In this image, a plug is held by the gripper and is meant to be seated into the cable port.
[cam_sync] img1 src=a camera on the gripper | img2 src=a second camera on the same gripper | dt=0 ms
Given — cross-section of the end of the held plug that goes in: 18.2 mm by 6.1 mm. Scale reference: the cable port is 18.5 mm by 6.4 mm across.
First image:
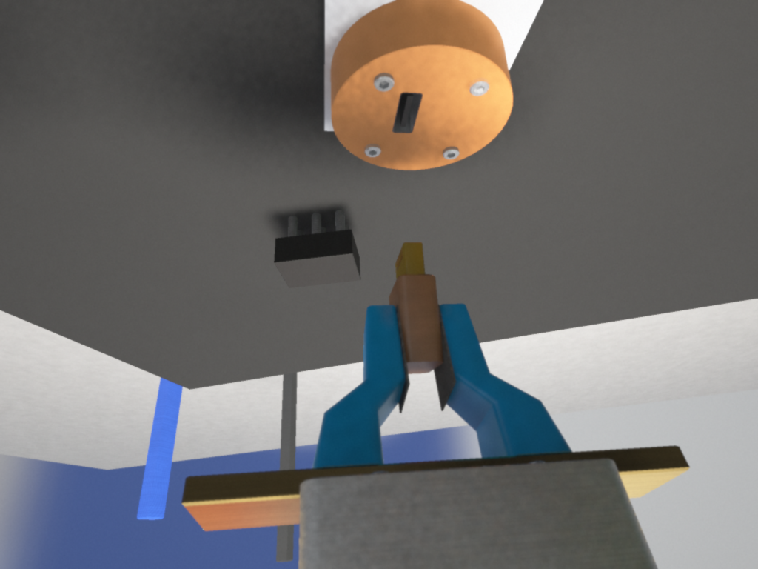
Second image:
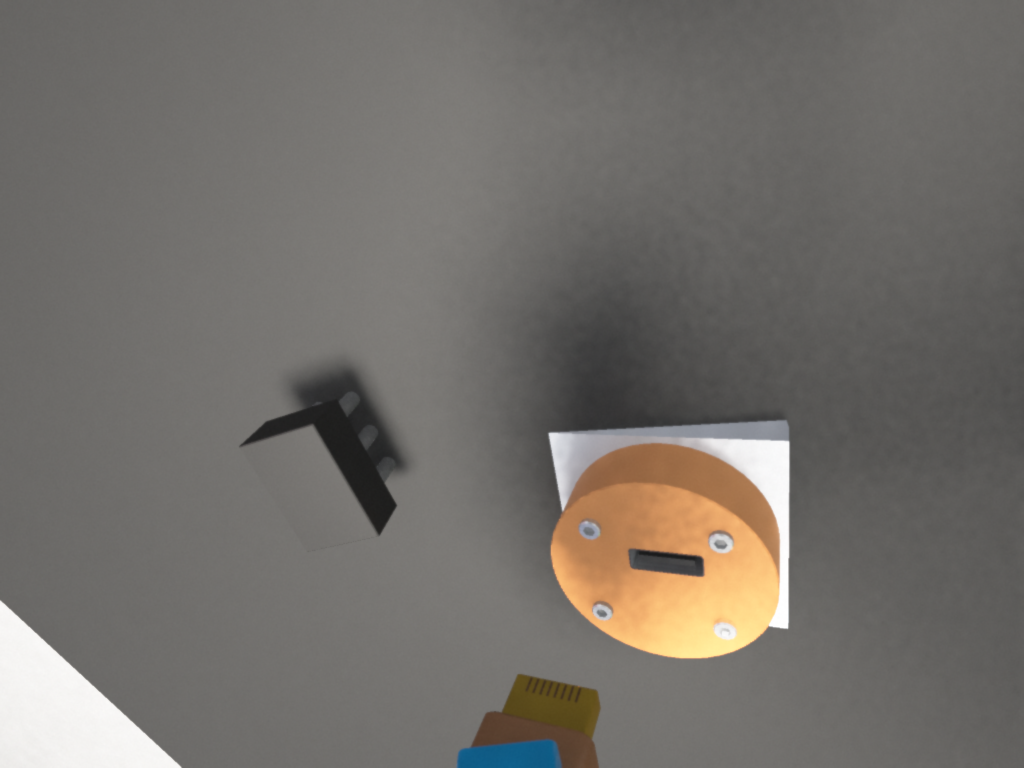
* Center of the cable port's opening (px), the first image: x=406, y=113
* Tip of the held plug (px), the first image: x=408, y=253
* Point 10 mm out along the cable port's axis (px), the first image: x=408, y=139
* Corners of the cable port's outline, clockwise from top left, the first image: x=401, y=92, x=422, y=93, x=411, y=132, x=393, y=131
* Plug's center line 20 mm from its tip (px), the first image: x=412, y=312
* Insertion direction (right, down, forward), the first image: [-0.05, -0.94, 0.34]
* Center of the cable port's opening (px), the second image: x=665, y=562
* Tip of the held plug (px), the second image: x=558, y=690
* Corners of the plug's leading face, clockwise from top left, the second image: x=517, y=672, x=597, y=689, x=601, y=708, x=522, y=691
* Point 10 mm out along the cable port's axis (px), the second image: x=659, y=590
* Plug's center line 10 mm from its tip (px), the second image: x=543, y=732
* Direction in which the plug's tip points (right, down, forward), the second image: [0.36, -0.46, 0.81]
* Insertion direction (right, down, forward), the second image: [0.35, -0.45, 0.82]
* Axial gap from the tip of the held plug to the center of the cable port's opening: 42 mm
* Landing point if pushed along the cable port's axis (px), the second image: x=604, y=556
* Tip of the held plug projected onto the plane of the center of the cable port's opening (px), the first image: x=400, y=144

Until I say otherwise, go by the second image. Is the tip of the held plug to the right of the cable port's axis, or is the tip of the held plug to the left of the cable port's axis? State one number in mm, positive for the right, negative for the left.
-15

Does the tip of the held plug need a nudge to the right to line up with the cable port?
Yes

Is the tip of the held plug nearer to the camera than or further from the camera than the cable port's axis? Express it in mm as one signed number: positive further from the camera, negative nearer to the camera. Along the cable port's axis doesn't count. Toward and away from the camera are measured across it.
5

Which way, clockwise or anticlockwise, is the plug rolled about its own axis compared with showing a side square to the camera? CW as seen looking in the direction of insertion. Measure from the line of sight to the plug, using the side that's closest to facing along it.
Anticlockwise

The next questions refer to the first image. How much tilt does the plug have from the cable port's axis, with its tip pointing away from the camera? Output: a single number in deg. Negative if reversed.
-1

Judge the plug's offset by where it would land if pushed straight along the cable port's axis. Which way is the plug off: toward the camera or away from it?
Away from the camera, 16 mm.

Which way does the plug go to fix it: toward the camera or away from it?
Toward the camera, 16 mm.
